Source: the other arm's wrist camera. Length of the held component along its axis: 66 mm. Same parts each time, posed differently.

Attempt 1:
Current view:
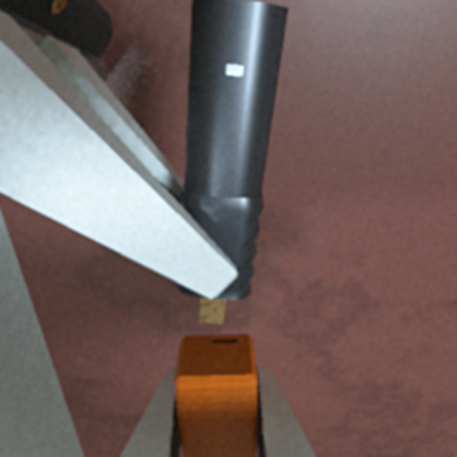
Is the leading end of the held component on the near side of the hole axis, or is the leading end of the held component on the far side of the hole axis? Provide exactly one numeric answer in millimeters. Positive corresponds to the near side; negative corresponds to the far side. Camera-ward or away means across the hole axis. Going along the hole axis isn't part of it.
-2.0
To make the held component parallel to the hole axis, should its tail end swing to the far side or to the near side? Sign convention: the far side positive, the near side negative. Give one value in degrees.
6
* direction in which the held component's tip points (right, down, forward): [-0.09, 0.85, 0.52]

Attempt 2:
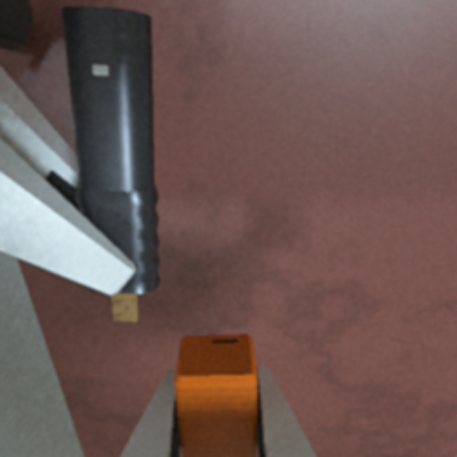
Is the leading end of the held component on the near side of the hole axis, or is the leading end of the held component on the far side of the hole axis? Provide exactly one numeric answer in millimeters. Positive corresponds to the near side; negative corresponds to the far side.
-7.7
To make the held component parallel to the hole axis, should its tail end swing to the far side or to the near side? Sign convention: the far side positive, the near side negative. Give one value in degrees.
1
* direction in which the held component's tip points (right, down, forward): [-0.05, 0.89, 0.44]

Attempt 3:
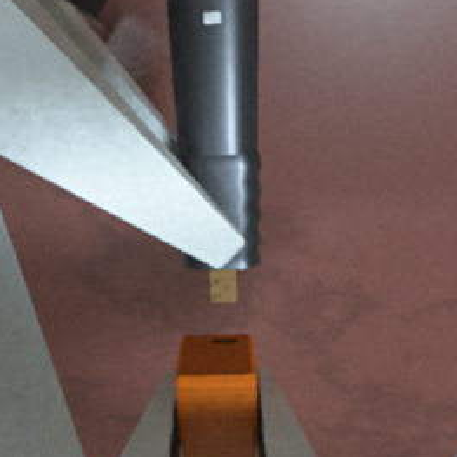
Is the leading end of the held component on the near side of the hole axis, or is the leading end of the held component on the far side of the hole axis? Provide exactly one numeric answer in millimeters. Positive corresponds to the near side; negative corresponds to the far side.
0.0
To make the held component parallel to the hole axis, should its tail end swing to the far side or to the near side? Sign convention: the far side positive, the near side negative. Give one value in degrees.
0
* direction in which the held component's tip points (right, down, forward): [0.04, 0.90, 0.44]

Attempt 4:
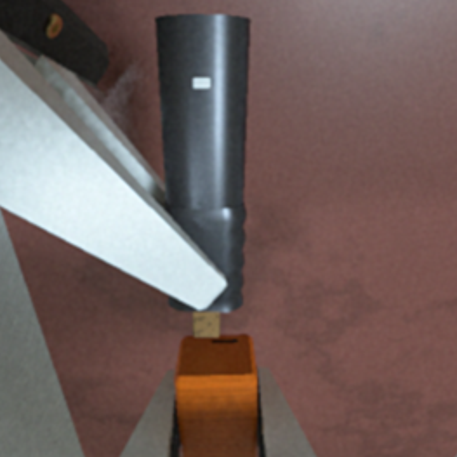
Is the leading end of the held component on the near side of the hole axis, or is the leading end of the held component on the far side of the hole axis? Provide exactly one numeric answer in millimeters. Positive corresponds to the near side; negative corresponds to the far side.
0.6
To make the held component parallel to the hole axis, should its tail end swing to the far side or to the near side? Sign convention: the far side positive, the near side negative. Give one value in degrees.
3
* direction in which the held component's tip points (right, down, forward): [-0.01, 0.87, 0.49]
